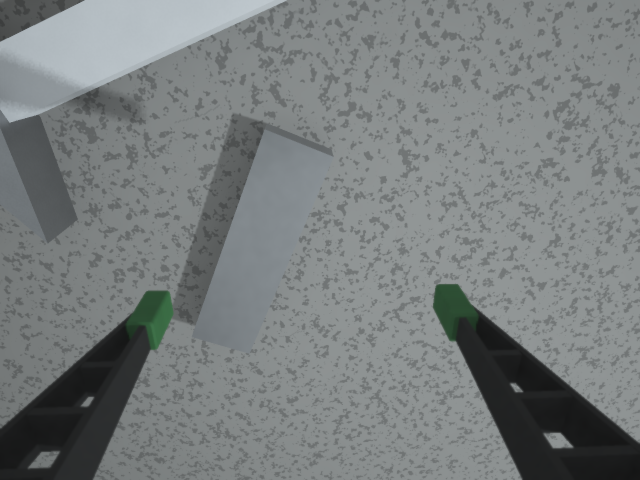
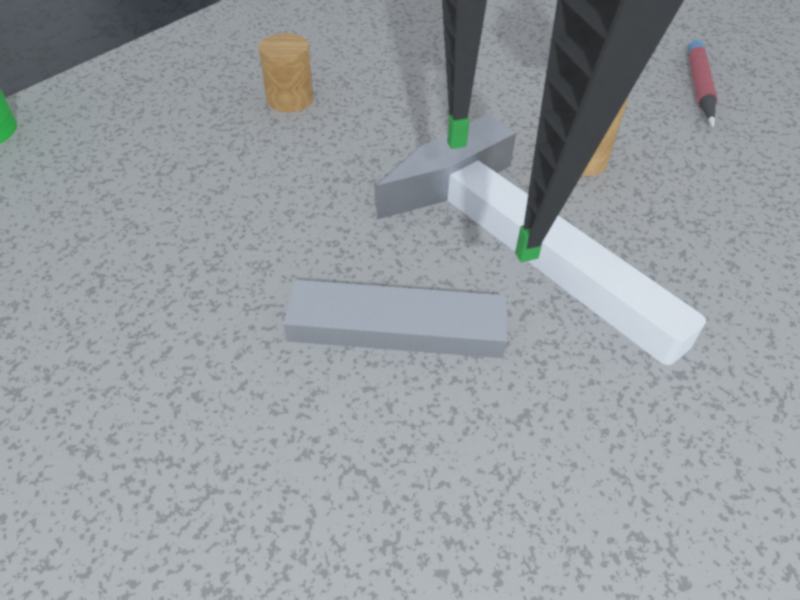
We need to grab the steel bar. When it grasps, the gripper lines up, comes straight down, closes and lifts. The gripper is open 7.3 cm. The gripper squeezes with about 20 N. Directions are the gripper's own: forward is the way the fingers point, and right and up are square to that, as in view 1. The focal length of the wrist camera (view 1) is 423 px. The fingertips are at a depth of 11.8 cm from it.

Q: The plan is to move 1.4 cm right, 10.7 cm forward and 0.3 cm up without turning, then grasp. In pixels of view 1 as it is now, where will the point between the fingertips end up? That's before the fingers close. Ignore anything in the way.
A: [330, 178]

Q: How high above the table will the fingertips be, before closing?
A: 0.3 cm

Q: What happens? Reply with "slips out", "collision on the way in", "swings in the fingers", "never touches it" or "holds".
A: collision on the way in

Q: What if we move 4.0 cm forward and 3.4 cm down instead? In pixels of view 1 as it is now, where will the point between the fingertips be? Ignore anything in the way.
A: [304, 316]
